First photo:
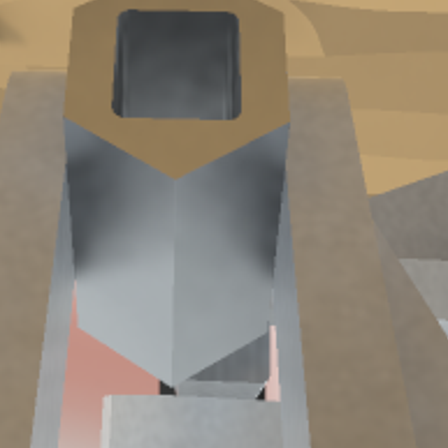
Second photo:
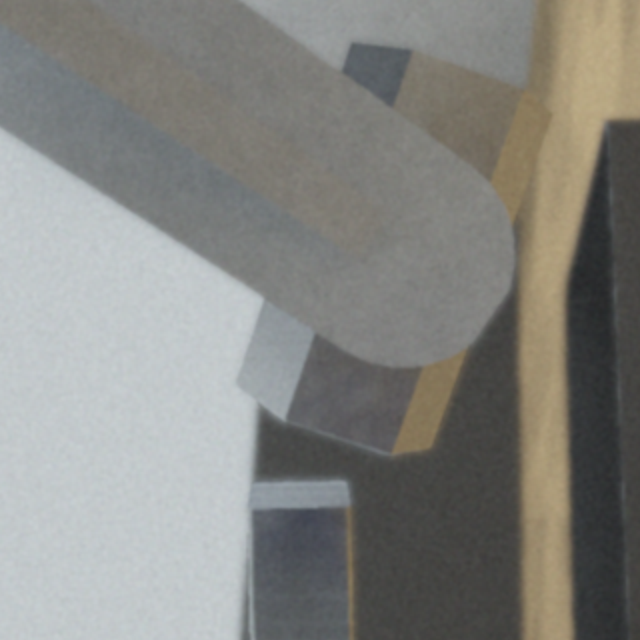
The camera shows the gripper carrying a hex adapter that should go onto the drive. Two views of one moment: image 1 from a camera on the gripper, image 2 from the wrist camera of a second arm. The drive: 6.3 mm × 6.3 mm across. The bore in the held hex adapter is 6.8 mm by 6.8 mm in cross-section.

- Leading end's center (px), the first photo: (173, 278)
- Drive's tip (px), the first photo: (221, 326)
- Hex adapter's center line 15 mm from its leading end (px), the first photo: (175, 146)
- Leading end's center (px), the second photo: (331, 420)
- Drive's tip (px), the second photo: (298, 493)
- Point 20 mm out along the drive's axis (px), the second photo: (292, 170)
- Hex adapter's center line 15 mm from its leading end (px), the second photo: (410, 199)
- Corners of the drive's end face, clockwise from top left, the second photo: (249, 482), (347, 480), (352, 506), (245, 509)
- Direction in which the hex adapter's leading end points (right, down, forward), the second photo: [-0.33, 0.94, 0.13]
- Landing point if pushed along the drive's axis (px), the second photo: (332, 480)
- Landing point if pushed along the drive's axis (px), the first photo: (174, 286)
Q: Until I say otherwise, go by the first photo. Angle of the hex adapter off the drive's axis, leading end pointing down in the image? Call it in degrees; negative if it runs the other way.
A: 20
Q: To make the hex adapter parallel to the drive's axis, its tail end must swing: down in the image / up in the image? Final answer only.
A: Down
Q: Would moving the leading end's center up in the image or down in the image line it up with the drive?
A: Down
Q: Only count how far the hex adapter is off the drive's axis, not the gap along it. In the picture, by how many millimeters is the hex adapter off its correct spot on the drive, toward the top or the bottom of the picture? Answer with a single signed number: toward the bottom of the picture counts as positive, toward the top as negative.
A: -2.4 mm
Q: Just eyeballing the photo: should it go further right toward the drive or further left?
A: It should go further right.
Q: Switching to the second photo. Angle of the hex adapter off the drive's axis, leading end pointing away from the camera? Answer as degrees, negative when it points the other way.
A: 0
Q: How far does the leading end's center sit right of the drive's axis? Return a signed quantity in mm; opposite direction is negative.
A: 2.2
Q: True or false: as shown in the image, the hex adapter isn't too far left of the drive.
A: True
